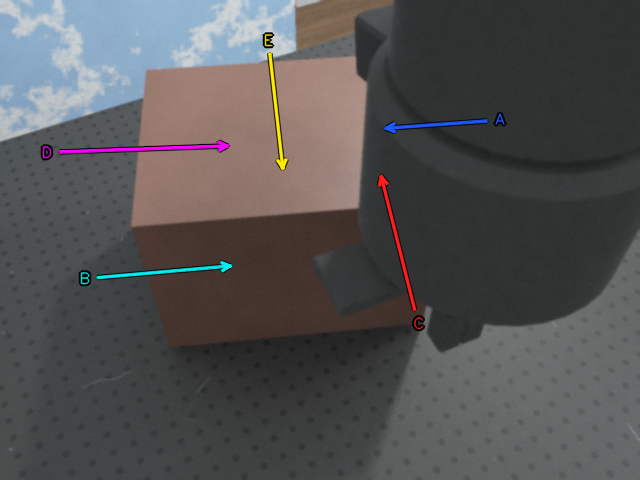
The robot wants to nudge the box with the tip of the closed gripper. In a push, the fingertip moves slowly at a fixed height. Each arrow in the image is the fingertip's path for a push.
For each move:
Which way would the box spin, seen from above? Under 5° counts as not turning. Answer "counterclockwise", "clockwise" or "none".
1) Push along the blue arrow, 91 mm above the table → none
